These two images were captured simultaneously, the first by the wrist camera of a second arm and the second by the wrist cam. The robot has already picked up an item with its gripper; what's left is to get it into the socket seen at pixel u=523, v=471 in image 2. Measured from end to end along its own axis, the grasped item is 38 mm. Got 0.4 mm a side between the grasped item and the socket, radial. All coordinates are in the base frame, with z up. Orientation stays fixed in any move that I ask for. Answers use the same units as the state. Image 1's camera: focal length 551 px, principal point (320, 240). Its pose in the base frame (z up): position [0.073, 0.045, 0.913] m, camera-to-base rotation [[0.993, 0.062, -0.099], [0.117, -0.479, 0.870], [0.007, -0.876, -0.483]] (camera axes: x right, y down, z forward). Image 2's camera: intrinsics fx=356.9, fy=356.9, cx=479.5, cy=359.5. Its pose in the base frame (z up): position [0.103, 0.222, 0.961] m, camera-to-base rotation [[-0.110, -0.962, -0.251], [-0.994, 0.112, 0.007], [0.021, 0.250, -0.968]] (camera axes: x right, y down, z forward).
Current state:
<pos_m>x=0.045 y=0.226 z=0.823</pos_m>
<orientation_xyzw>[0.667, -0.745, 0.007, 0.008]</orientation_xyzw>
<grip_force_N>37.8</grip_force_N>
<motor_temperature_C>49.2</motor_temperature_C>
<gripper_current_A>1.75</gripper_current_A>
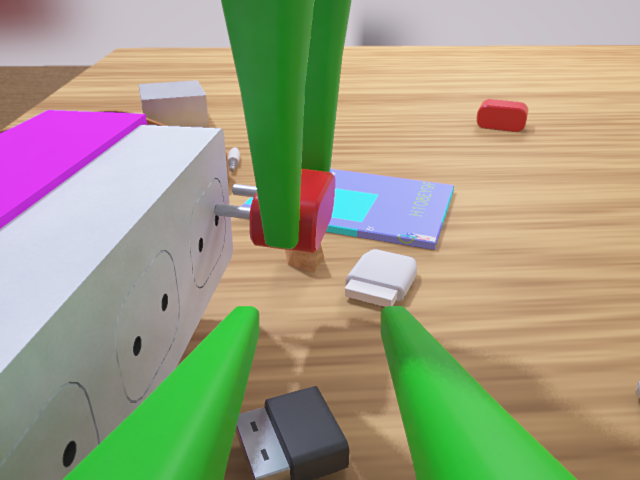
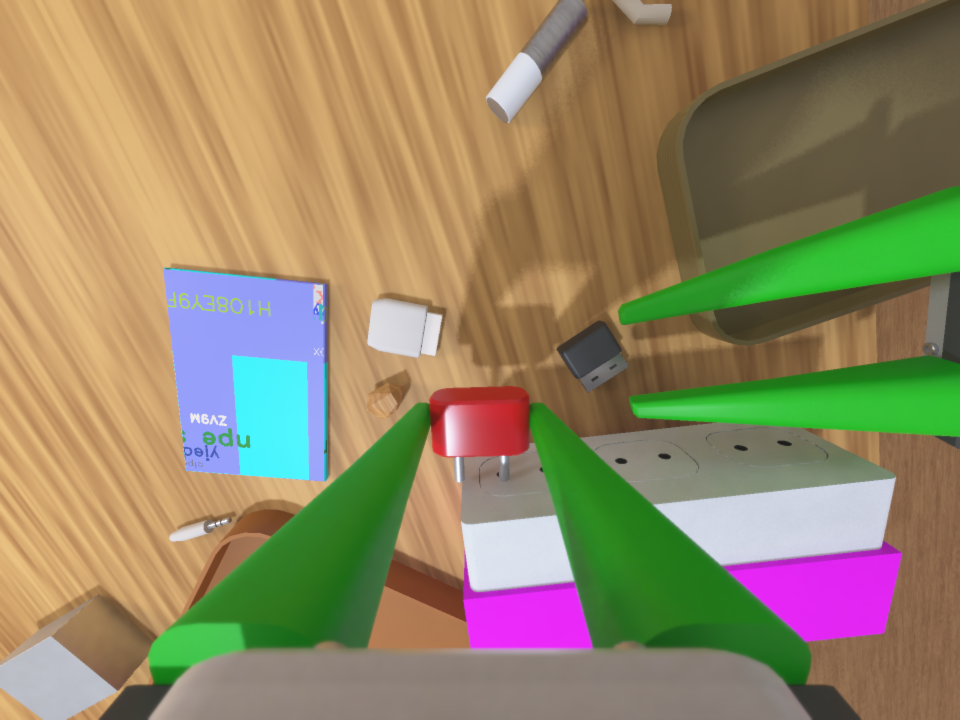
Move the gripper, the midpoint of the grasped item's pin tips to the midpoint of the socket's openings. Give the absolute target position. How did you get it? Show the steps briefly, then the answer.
Now at x=0.045 y=0.226 z=0.823
Move by x=-0.001 y=-0.018 z=-0.004
x: 0.045 - 0.001 = 0.044
y: 0.226 - 0.018 = 0.208
z: 0.823 - 0.004 = 0.819
Final answer: x=0.044 y=0.208 z=0.819
